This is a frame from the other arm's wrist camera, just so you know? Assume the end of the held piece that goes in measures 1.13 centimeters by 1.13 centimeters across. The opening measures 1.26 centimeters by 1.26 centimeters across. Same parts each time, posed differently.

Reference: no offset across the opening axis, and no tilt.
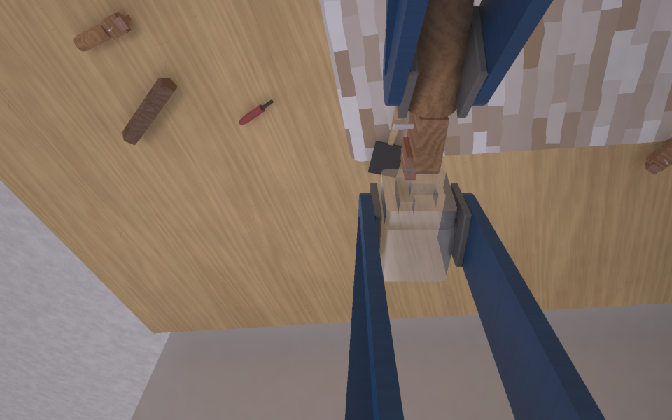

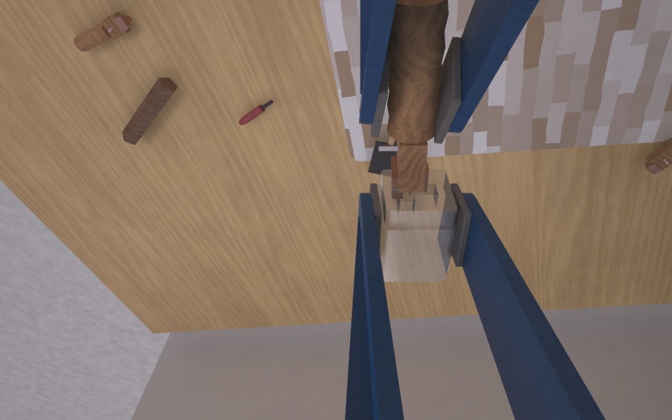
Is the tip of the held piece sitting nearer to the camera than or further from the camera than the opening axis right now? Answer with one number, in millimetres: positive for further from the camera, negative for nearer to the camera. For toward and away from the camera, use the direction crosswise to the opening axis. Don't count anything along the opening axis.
-1

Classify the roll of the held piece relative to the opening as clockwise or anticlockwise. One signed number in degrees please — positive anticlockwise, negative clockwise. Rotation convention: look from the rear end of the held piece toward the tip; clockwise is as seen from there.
-4

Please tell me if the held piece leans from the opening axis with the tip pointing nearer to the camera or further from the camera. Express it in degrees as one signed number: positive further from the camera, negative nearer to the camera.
3
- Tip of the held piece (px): (408, 188)
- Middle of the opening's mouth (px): (417, 189)
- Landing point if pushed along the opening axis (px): (408, 189)
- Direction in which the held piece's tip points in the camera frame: [0.07, 0.74, 0.67]

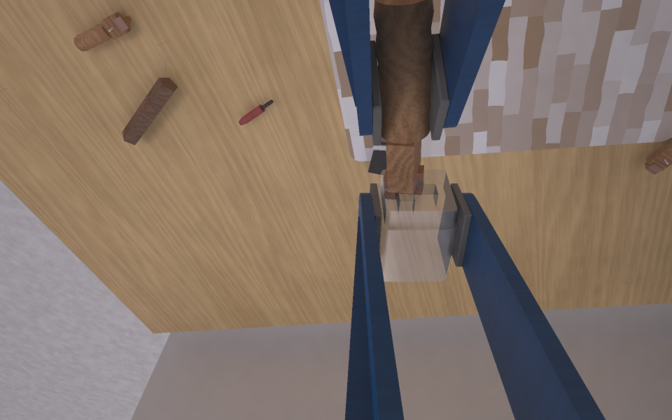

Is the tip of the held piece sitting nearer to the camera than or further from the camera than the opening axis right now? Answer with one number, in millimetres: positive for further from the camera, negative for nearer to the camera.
-2

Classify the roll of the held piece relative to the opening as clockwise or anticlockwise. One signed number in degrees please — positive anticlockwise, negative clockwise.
-15

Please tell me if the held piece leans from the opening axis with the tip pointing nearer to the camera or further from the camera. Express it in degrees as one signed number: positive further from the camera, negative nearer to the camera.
2
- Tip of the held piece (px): (405, 189)
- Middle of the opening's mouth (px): (417, 189)
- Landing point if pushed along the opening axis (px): (404, 191)
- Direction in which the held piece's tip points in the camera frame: [0.11, 0.75, 0.65]

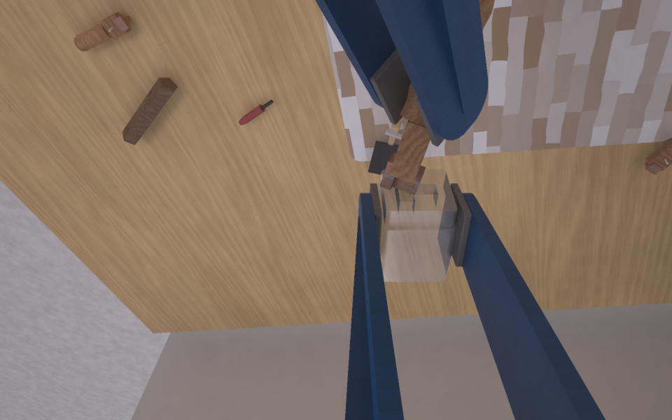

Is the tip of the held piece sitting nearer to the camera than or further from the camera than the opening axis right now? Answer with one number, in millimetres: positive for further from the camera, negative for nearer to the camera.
-3

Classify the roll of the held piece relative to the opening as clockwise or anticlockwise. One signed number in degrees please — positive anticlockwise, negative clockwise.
-18

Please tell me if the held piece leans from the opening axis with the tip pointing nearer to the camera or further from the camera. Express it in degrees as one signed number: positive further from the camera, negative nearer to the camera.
-18
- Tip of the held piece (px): (399, 187)
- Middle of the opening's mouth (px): (417, 189)
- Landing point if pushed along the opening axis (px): (398, 192)
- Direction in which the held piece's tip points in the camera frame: [-0.27, 0.87, 0.41]

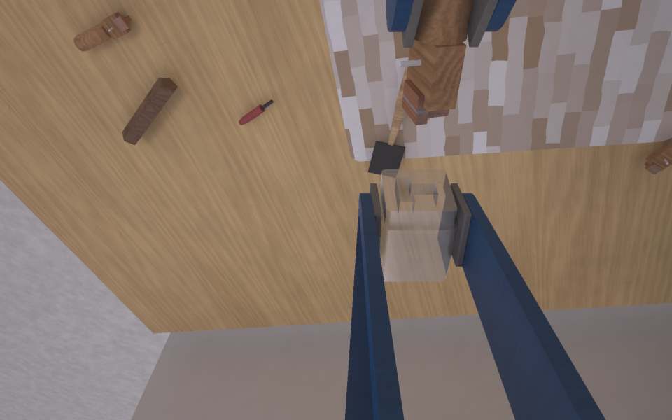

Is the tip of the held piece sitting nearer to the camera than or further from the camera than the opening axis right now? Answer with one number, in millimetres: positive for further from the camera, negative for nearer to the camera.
0

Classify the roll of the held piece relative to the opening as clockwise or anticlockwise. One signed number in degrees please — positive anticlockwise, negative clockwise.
13

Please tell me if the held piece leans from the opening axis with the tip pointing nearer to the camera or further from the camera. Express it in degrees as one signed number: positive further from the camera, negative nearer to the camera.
-2
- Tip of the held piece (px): (426, 114)
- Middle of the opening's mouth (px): (417, 189)
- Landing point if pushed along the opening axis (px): (416, 189)
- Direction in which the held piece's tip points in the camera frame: [0.00, 0.78, 0.63]

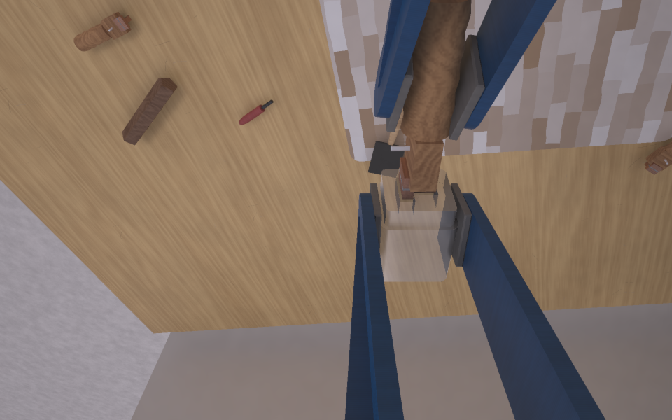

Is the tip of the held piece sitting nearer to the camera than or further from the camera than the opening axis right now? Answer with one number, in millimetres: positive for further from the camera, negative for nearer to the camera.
0

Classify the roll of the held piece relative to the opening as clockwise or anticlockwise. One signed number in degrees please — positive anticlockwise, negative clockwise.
0
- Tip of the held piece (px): (417, 188)
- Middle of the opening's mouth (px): (417, 189)
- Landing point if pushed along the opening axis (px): (417, 189)
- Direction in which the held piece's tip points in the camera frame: [0.01, 0.76, 0.65]

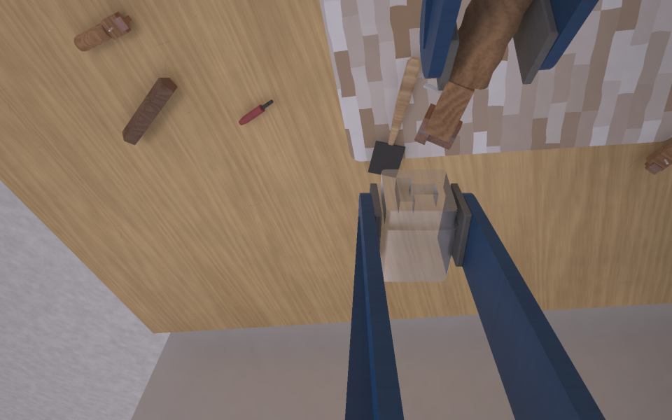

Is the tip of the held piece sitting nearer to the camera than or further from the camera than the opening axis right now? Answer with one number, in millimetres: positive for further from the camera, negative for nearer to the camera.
8

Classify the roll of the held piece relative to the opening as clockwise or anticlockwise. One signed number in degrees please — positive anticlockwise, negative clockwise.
-20
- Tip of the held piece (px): (433, 140)
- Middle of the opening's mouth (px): (417, 189)
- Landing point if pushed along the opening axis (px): (428, 176)
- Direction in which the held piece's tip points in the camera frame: [-0.26, 0.73, 0.64]

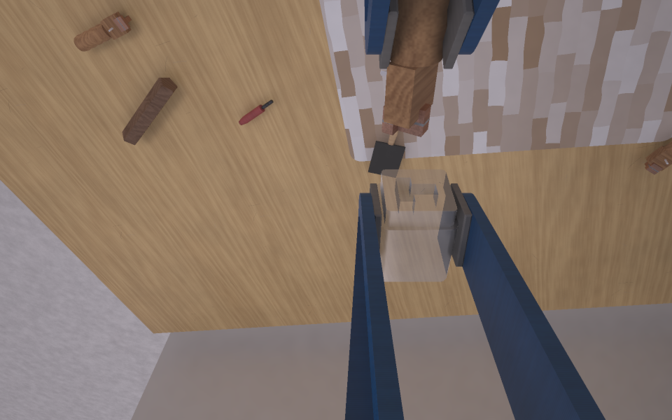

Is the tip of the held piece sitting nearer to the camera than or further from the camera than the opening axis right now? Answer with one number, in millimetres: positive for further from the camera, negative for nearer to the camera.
1

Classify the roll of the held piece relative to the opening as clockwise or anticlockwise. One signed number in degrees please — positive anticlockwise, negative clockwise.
-31
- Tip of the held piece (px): (407, 129)
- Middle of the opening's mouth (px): (417, 189)
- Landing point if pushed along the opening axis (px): (400, 186)
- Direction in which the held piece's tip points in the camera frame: [0.01, 0.76, 0.65]
